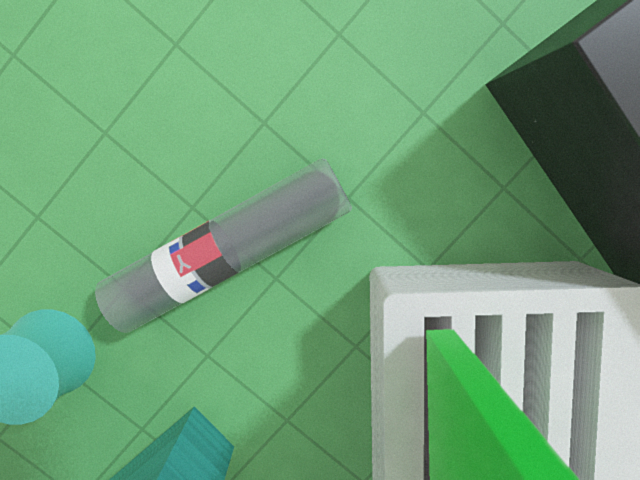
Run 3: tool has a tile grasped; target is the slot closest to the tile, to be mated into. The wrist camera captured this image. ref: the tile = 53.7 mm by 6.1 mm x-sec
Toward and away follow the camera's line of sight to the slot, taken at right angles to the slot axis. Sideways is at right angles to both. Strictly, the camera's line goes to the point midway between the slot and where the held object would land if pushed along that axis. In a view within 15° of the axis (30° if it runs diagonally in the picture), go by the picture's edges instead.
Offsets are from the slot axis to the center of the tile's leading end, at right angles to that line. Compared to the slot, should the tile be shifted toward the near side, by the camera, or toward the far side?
Toward the near side, 1.2 mm.
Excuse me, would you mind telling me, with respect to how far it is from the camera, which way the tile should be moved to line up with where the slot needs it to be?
Nearer the camera
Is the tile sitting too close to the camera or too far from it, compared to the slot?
Too far
